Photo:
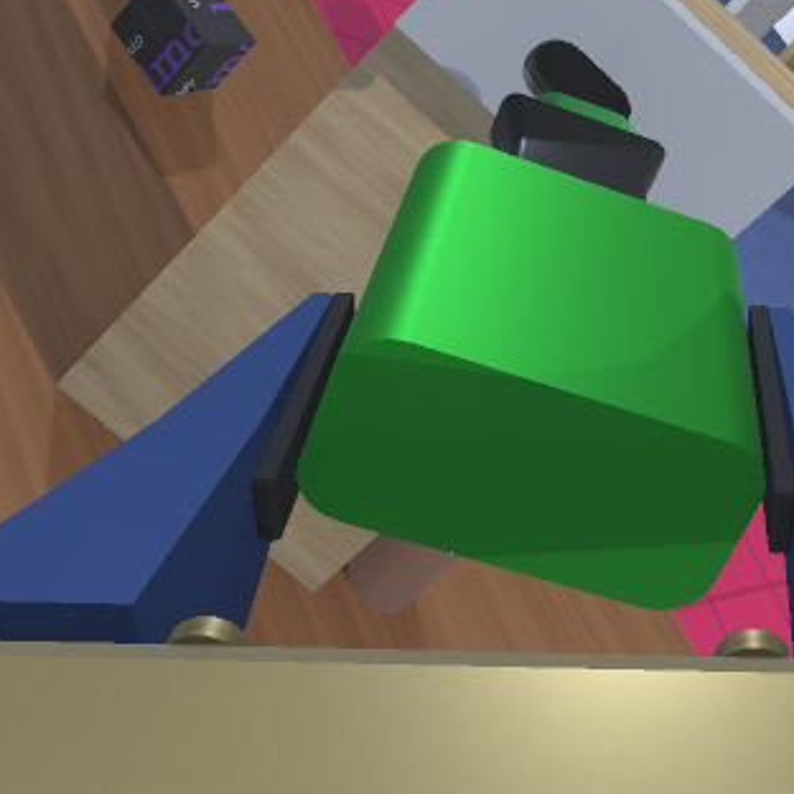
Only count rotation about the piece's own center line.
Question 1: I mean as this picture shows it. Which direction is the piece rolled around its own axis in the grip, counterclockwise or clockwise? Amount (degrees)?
19.5 degrees clockwise
